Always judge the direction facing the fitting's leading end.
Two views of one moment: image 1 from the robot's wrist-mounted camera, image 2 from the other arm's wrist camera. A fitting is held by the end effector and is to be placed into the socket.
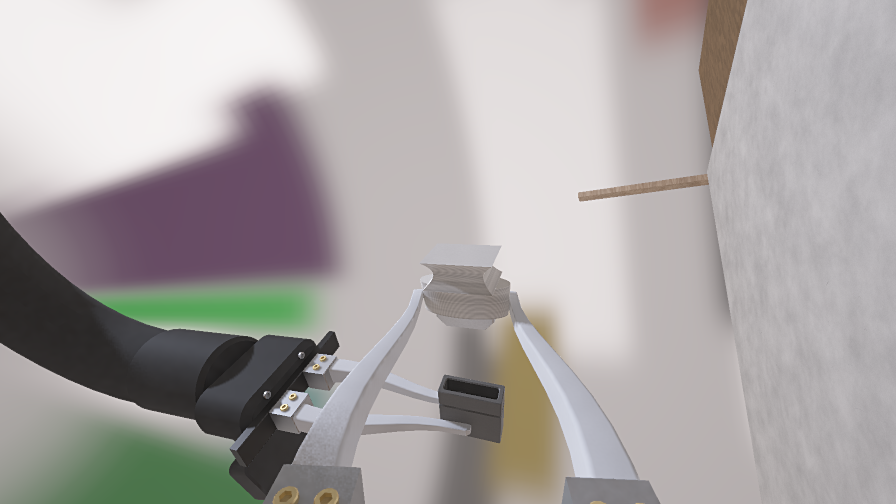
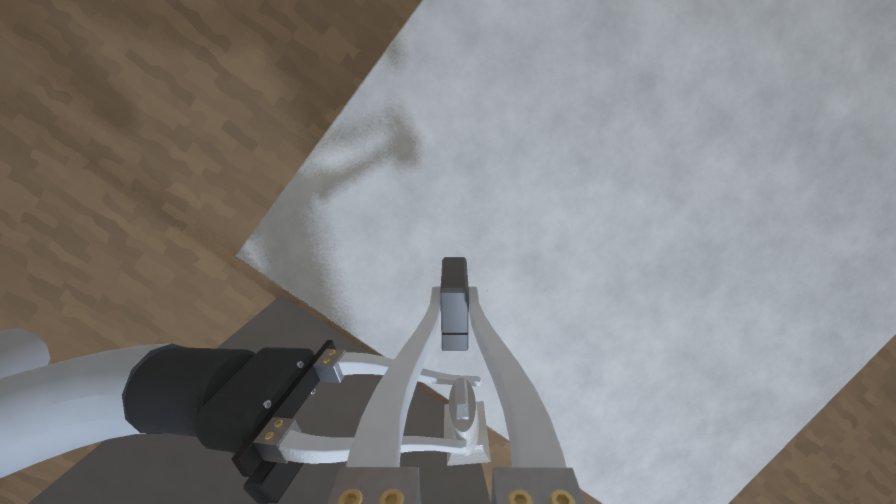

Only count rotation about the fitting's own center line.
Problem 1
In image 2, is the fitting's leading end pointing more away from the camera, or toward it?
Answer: toward
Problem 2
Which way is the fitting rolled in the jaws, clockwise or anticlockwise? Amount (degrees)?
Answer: anticlockwise, 15 degrees
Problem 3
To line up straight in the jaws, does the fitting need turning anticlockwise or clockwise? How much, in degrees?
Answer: clockwise, 15 degrees
